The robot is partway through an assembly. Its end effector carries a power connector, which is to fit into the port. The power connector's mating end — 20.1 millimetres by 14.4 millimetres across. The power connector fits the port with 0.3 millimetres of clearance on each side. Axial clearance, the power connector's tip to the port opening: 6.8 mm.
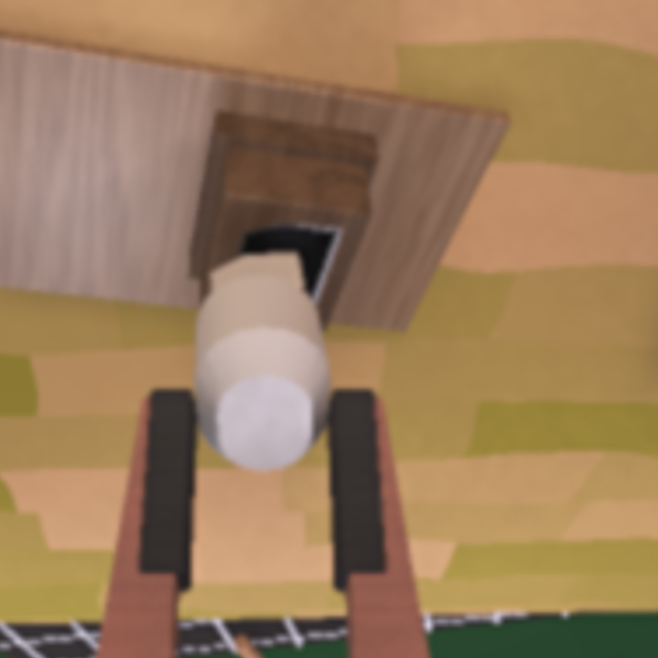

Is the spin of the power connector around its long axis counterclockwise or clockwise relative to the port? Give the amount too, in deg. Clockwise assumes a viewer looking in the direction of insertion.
counterclockwise, 12 degrees
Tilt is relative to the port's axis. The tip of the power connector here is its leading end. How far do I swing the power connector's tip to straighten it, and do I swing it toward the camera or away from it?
17°, toward the camera
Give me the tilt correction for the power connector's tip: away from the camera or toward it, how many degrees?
Toward the camera, 17°
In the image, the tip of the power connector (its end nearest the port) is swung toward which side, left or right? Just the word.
left
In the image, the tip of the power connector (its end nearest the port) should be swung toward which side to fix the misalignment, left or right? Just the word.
right
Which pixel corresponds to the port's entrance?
[280, 270]
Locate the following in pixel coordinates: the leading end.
[254, 307]
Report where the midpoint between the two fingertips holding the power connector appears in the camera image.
[262, 404]
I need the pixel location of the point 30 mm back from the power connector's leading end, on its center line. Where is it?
[264, 413]
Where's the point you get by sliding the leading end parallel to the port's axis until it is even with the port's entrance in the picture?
[253, 278]
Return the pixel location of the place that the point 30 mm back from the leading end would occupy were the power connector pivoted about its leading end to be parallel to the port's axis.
[260, 454]
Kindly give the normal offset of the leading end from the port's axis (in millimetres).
5.1 mm
